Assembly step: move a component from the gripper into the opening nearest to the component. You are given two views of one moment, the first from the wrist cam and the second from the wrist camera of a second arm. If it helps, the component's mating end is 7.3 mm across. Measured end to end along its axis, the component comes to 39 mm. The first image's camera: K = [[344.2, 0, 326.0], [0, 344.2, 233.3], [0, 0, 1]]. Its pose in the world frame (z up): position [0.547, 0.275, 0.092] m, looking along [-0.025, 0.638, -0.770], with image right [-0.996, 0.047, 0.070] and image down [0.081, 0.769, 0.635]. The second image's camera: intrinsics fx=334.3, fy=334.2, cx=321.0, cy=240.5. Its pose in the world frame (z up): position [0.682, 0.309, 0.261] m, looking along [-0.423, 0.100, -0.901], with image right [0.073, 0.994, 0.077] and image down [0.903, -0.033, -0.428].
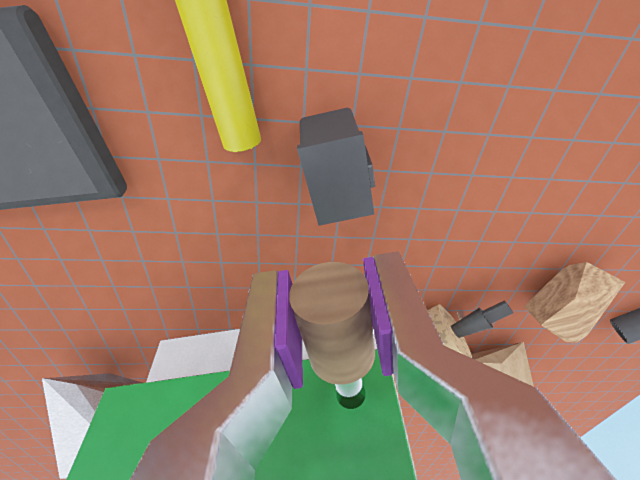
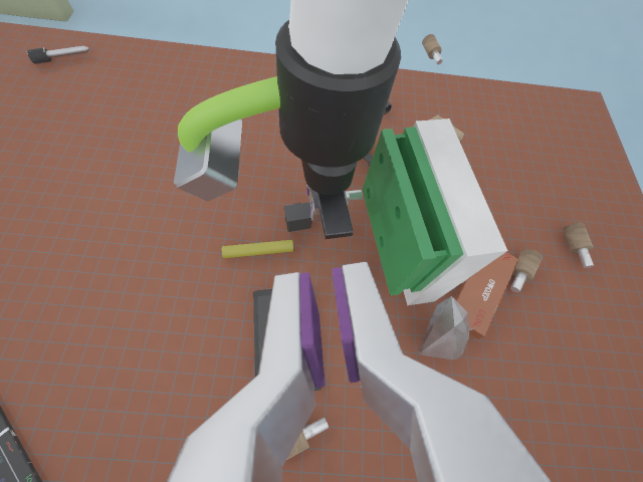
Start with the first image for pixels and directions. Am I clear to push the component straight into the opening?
Yes. It's lined up and straight, so push it straight in.
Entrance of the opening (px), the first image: (350,393)
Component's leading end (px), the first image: (348,383)
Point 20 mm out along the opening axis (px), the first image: (342,356)
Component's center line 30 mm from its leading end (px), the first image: (334,318)
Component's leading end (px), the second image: (361,194)
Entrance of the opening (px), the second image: (368,193)
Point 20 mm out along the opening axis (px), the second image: (343,196)
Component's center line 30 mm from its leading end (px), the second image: (323,198)
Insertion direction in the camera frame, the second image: [0.98, -0.12, 0.14]
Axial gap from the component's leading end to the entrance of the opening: 6 mm
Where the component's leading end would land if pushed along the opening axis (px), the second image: (368,193)
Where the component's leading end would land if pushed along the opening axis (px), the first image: (350,393)
